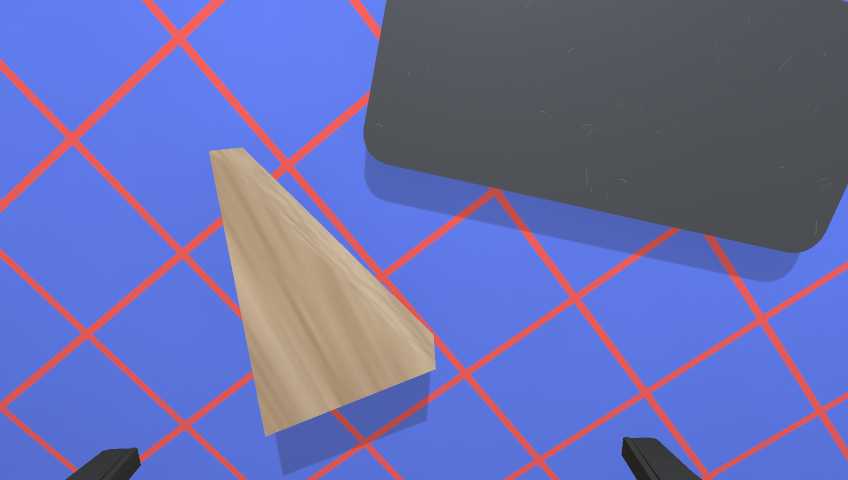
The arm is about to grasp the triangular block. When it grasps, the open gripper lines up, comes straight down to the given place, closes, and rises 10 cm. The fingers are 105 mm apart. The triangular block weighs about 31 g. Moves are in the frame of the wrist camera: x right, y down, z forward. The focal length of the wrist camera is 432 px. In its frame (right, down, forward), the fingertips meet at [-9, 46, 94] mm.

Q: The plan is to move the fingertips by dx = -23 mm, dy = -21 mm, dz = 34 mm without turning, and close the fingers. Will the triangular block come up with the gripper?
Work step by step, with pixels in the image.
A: Open fingertips: [139, 325] and [492, 318]
Their height above the table: 19 mm
Way in: clear.
The fingers overlap it by 3 mm from their tips.
Width at the pads: 43 mm
Once gripped, the pads press on it about 20° from head-on.
Weight: about 31 g
Center of mass: [315, 312], 2 mm horizontally from the middle of where it's gripped
The pads can hold that.
Answer: Yes

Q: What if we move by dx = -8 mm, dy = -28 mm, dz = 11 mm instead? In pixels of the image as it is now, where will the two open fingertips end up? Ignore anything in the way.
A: [139, 316] and [569, 307]
